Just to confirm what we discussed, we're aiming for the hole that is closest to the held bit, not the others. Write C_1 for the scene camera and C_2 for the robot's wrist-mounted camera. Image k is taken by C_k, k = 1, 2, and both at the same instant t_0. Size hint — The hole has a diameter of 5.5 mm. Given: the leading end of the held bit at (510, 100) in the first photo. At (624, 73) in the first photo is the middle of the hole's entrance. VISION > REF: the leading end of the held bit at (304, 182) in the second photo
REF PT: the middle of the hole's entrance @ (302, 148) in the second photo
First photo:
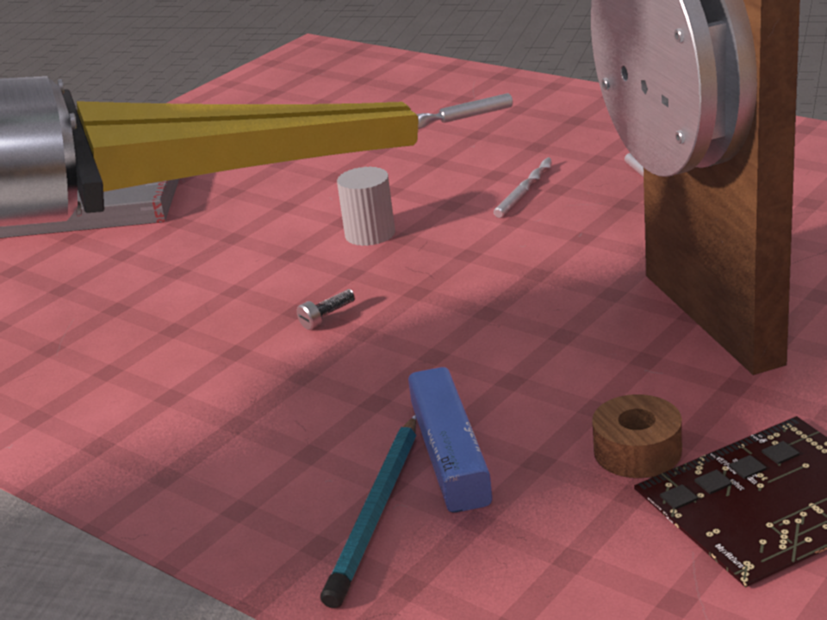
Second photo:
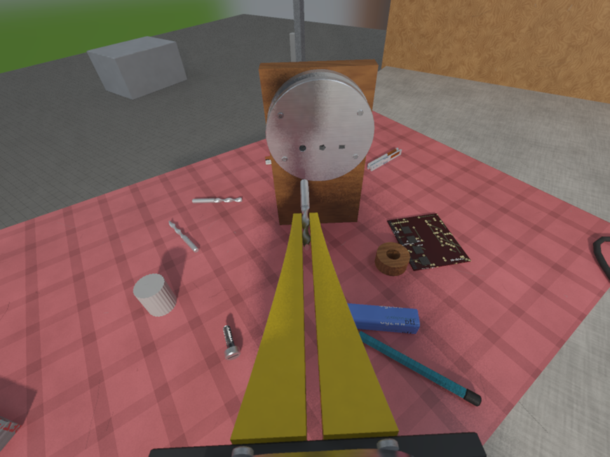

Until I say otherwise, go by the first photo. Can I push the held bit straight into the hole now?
Yes. It's lined up and straight, so push it straight in.
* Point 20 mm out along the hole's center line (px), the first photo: (574, 85)
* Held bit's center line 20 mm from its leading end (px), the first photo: (458, 112)
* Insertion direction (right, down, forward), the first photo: [0.94, -0.25, 0.23]
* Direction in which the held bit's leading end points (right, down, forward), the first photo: [0.94, -0.25, 0.23]
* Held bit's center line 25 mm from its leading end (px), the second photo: (305, 206)
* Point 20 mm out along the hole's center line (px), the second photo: (303, 162)
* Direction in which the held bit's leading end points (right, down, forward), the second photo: [-0.04, -0.71, 0.70]
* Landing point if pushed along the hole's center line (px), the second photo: (302, 148)
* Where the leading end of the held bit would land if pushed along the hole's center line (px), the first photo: (624, 73)
